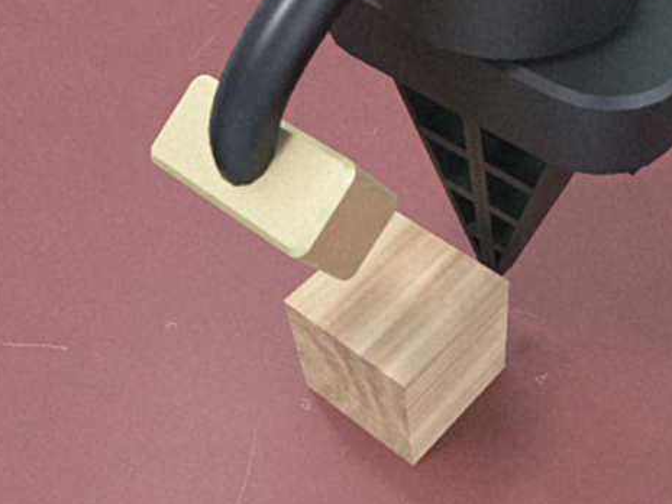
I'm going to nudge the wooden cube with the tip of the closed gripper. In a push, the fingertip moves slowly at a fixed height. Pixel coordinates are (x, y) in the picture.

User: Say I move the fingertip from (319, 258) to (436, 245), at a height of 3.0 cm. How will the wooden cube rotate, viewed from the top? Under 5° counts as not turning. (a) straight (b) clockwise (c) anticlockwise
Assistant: b
